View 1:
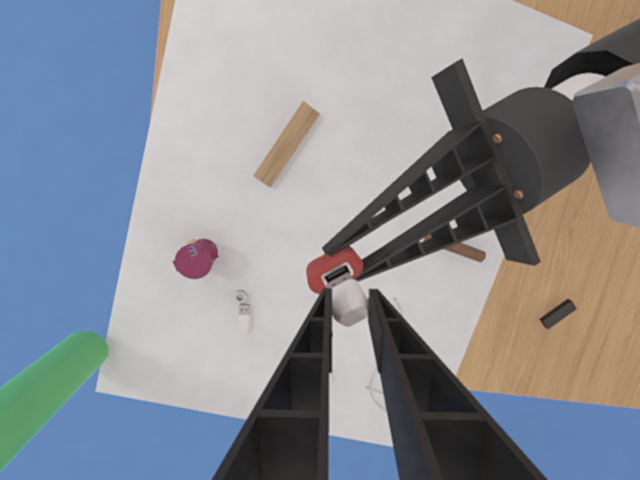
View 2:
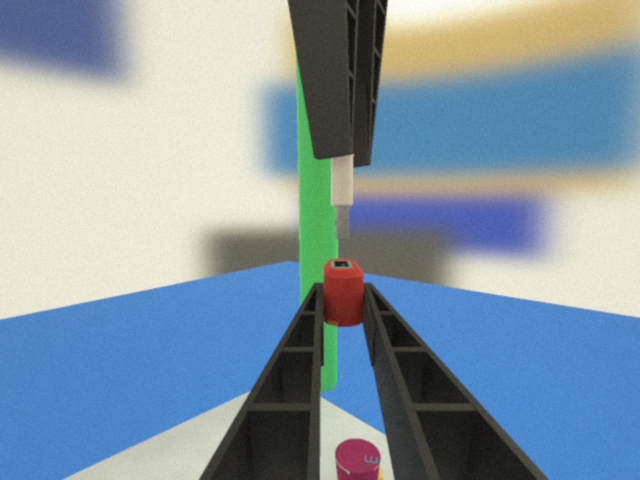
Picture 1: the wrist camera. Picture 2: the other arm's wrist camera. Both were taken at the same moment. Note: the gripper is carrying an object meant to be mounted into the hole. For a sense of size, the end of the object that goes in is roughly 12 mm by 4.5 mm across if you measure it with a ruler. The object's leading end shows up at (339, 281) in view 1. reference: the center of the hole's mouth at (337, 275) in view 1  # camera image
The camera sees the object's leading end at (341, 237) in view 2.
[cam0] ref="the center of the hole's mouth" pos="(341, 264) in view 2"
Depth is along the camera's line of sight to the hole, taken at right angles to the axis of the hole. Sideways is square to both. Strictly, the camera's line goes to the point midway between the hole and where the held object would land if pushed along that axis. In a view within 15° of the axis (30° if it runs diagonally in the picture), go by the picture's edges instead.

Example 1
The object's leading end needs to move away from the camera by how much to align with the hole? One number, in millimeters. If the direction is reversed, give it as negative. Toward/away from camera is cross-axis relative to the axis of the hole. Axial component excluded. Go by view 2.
-0.3
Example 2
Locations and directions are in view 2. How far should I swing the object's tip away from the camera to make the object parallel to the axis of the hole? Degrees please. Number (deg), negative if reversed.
0
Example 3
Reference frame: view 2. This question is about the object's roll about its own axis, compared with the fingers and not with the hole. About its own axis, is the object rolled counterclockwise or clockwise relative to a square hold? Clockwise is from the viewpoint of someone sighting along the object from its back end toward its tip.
Counterclockwise
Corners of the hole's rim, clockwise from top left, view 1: (323, 276), (346, 264), (351, 273), (328, 285)
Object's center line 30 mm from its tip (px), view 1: (350, 308)
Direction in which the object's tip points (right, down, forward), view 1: [-0.09, -0.20, 0.98]
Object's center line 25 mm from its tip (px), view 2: (341, 170)
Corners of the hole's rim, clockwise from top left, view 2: (333, 261), (347, 261), (349, 267), (334, 267)
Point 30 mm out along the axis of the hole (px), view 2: (341, 183)
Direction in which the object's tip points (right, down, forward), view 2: [0.00, 0.99, 0.10]
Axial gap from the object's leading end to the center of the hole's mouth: 9.9 mm
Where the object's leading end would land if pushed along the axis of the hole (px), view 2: (341, 263)
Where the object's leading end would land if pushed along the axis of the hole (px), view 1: (336, 275)
